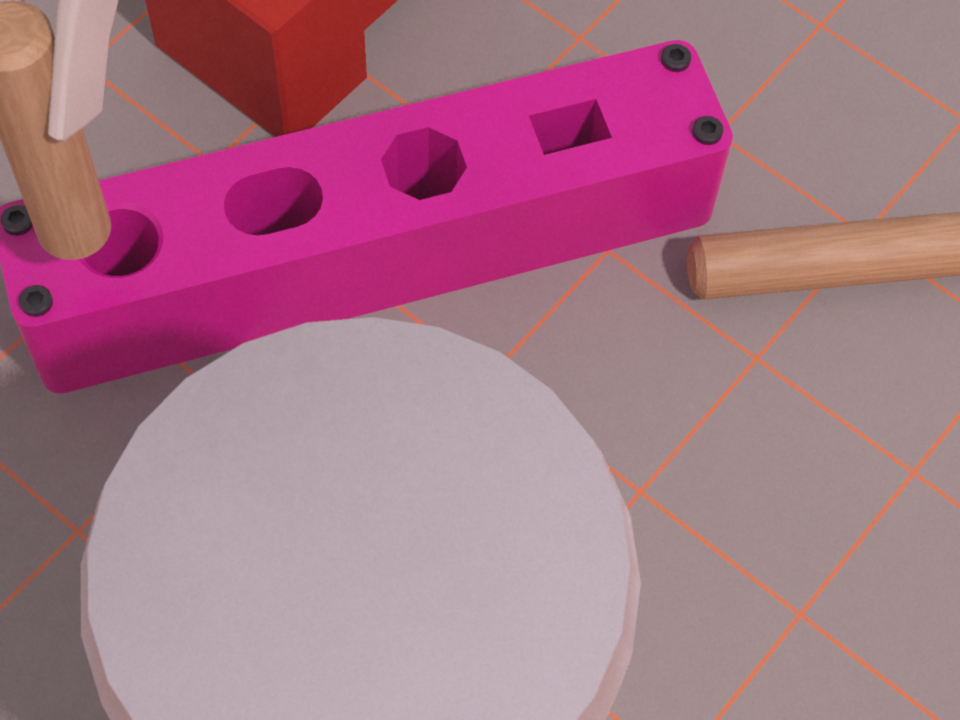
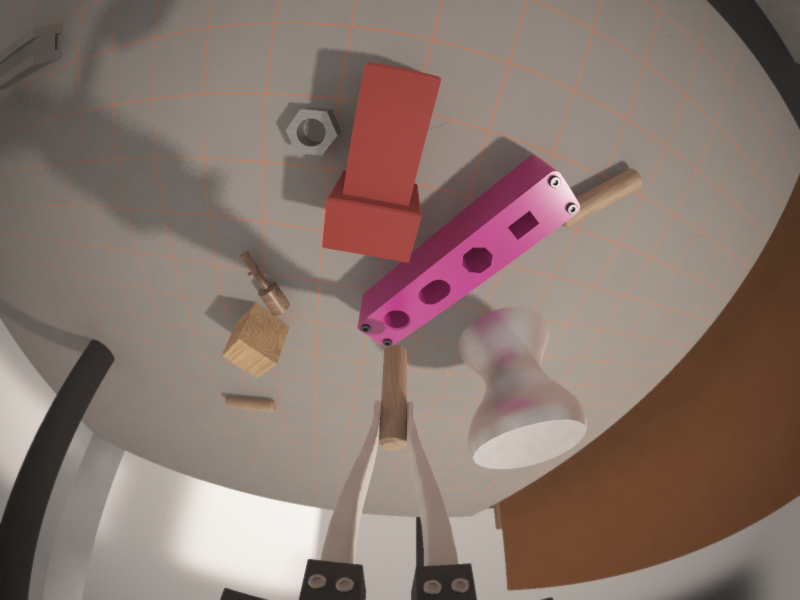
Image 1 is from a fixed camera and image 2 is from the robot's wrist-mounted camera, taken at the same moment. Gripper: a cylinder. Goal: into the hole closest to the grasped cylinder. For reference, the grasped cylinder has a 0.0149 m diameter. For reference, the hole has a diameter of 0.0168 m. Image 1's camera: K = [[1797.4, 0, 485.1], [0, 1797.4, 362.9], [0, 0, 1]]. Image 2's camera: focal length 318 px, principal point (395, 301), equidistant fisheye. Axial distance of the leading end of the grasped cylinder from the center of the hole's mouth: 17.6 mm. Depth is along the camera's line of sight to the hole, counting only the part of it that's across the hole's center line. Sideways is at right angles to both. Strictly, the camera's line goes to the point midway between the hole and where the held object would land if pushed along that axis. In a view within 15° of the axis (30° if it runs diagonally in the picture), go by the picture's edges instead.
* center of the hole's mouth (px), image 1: (118, 239)
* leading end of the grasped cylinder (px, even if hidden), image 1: (75, 232)
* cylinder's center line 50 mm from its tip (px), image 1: (27, 90)
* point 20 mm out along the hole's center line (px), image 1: (103, 190)
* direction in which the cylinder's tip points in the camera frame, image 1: [-0.03, 0.44, 0.90]
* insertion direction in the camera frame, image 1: [-0.03, 0.44, 0.90]
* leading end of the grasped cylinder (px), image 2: (395, 350)
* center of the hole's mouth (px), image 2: (396, 320)
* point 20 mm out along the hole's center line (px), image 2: (395, 342)
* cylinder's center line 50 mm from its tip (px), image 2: (393, 417)
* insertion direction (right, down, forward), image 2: [0.02, -0.65, 0.76]
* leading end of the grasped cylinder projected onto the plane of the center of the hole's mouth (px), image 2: (395, 331)
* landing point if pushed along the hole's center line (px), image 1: (90, 274)

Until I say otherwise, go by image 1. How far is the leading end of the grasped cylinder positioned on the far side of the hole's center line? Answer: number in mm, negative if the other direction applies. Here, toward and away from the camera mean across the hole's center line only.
-6

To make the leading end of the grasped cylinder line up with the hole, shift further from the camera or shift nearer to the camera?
further

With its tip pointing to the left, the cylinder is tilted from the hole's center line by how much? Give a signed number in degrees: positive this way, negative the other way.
0.2
